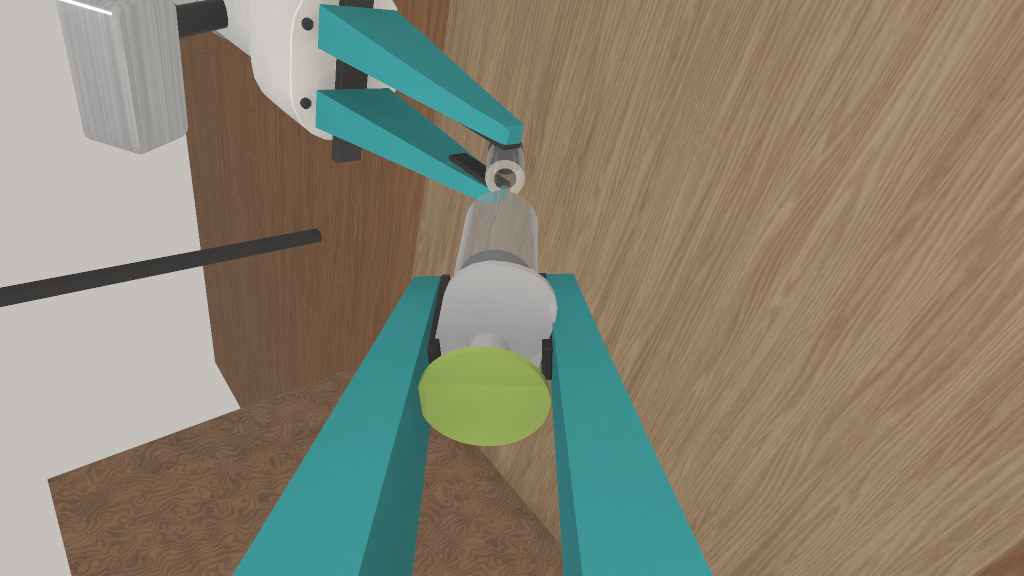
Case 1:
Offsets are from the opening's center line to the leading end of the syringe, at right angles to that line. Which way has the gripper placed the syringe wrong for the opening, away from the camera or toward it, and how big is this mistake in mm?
Toward the camera, 4.2 mm.
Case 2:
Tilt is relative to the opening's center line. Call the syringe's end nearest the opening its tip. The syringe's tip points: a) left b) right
b
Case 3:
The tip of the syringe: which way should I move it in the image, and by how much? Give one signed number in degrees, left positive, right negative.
2°
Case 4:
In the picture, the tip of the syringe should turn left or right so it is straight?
left
